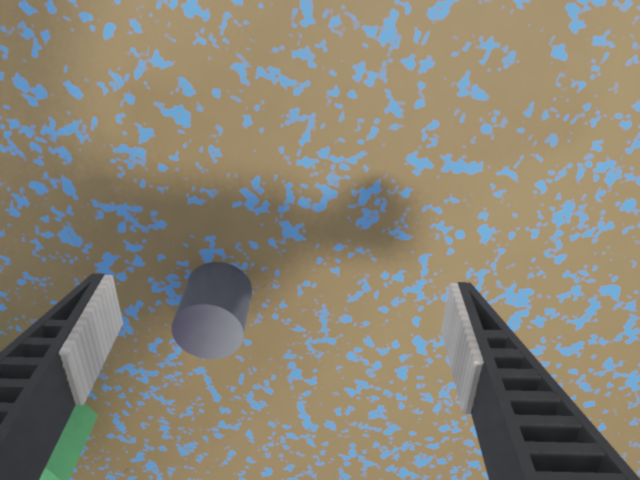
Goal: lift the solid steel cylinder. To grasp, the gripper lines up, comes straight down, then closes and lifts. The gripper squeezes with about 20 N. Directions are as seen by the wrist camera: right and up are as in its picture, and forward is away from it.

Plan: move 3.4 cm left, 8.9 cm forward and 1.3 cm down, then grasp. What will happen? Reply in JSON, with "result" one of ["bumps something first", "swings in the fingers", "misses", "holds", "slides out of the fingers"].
{"result": "holds"}

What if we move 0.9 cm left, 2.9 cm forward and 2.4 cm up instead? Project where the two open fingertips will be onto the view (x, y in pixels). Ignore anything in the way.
(122, 215) and (395, 221)

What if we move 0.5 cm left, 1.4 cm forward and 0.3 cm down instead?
(120, 305) and (417, 312)

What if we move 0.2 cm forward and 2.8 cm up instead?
(121, 195) and (442, 202)

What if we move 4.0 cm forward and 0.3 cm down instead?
(161, 296) and (418, 302)

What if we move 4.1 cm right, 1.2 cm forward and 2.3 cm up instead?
(275, 215) and (577, 222)

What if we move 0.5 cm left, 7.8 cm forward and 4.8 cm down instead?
(174, 396) and (388, 401)

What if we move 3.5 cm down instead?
(118, 429) and (444, 437)

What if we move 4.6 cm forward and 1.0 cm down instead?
(166, 313) and (414, 318)
